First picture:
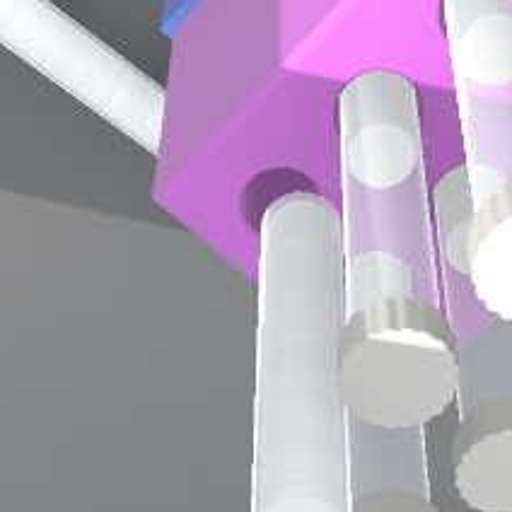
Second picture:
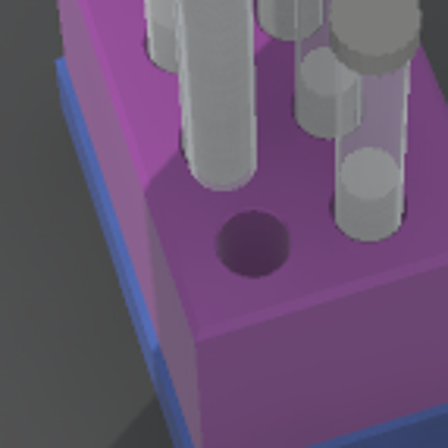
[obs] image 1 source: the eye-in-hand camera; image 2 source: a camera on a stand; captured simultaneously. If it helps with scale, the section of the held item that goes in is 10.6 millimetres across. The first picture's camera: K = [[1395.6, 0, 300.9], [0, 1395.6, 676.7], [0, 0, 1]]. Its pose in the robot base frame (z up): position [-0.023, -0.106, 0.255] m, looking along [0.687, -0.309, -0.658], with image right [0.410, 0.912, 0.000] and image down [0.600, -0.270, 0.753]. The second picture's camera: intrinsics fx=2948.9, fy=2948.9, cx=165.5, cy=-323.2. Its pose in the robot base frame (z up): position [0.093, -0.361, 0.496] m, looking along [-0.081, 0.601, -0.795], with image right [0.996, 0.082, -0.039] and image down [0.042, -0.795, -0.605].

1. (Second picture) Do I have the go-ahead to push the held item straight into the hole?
No. Shift the held item 4.2 mm right and 5.7 mm toward the camera. Then guide it straight in.
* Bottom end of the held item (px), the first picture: (301, 225)
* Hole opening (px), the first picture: (282, 206)
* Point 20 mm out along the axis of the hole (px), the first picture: (280, 286)
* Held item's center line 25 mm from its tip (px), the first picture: (301, 337)
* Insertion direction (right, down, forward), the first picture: [0.00, -0.75, 0.66]
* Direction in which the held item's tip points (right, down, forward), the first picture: [0.00, -0.75, 0.66]
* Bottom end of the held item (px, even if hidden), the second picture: (223, 163)
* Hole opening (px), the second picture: (253, 242)
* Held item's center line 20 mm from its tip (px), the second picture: (220, 99)
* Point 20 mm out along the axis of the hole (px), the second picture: (251, 182)
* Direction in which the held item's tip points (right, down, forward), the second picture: [0.04, 0.61, 0.80]
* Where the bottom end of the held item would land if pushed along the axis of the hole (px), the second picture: (225, 210)
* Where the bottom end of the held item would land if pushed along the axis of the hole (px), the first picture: (301, 164)
